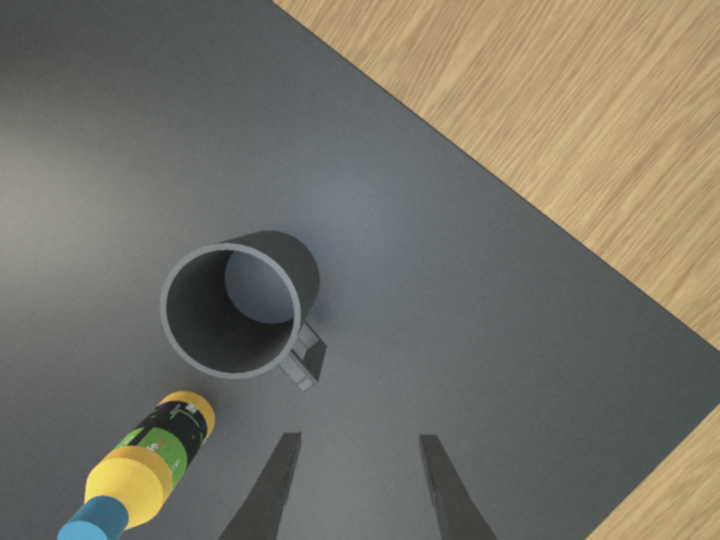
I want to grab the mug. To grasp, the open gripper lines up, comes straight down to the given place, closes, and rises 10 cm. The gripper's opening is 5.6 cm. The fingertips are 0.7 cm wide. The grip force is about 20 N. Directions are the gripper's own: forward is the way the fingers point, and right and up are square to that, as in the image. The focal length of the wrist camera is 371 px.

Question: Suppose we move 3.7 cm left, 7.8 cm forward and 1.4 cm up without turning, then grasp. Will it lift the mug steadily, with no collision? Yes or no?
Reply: No

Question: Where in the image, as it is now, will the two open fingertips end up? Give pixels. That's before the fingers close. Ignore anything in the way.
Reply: (265, 347) and (348, 348)

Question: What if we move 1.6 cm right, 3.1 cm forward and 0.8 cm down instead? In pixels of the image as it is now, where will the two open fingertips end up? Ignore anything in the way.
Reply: (339, 416) and (439, 417)

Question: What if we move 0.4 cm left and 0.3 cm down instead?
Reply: (293, 442) and (410, 444)

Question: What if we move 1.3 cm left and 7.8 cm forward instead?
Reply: (301, 366) and (383, 367)

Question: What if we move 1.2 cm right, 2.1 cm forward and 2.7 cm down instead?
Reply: (331, 459) and (434, 460)

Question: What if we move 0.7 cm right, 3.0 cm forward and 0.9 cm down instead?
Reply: (322, 419) and (422, 420)

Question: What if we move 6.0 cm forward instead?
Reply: (317, 378) and (404, 379)

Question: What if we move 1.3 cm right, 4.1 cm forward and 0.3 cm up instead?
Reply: (335, 389) and (431, 390)
